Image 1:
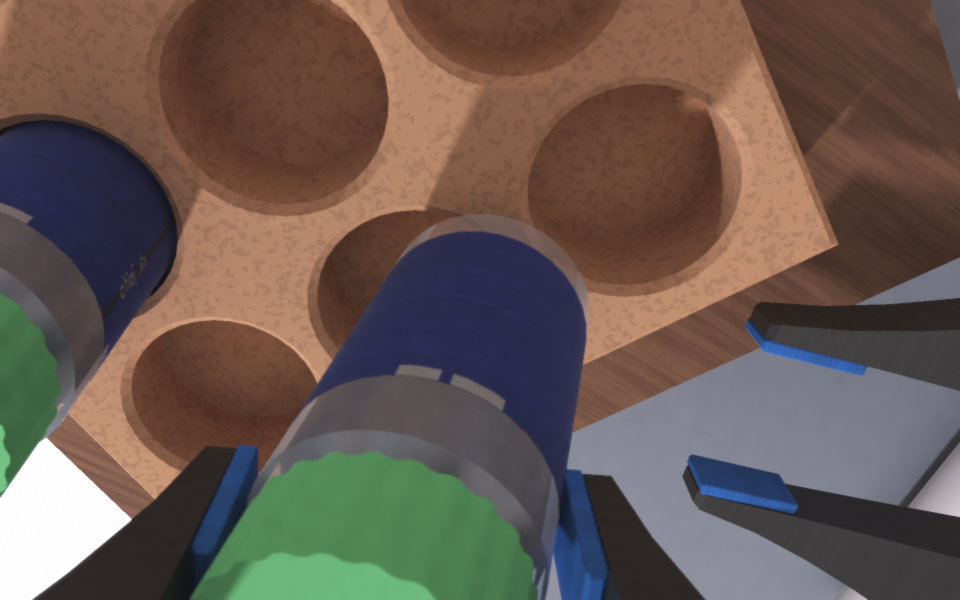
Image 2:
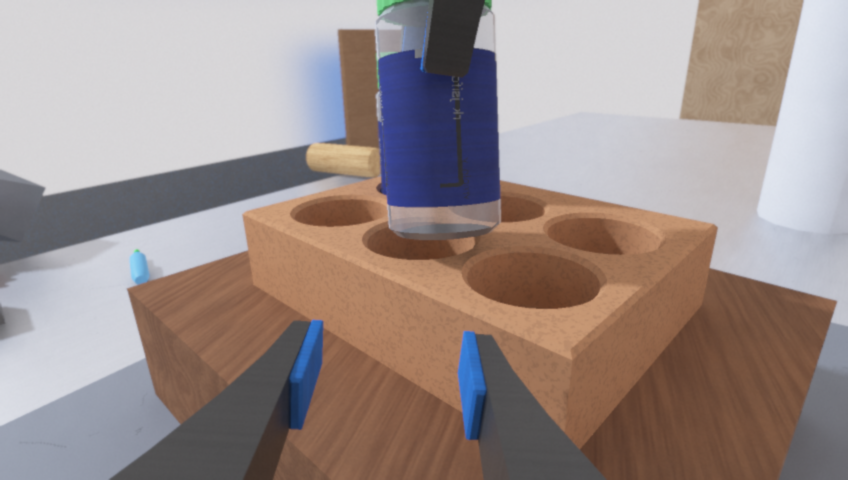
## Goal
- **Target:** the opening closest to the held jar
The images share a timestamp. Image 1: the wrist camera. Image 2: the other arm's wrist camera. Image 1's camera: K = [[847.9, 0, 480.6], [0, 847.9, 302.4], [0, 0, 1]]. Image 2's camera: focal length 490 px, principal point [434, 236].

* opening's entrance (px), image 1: [417, 306]
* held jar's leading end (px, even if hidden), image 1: [490, 302]
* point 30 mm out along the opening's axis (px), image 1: [405, 426]
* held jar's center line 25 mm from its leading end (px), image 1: [454, 396]
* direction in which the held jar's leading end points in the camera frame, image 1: [0.19, -0.46, 0.87]
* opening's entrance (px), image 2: [421, 235]
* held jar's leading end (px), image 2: [445, 230]
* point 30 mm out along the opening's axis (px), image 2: [418, 130]
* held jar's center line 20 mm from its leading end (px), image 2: [441, 154]
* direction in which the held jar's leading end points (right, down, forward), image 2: [0.05, 0.98, 0.18]
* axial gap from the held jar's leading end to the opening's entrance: 5 mm
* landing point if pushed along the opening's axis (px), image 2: [445, 248]
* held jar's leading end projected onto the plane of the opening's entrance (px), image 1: [489, 286]

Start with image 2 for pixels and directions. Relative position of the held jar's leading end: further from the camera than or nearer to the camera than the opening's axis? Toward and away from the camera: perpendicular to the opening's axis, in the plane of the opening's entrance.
nearer

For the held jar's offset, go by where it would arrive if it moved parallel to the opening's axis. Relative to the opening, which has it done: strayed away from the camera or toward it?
toward

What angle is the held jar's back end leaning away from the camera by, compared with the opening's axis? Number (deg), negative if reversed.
11

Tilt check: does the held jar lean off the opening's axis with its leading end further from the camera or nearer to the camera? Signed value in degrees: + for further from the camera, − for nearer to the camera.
-11

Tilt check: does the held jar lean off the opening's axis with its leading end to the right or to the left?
right

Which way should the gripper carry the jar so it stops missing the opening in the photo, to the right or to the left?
It should carry it to the left.

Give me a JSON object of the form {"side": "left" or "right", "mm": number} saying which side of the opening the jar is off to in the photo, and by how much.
{"side": "right", "mm": 7}
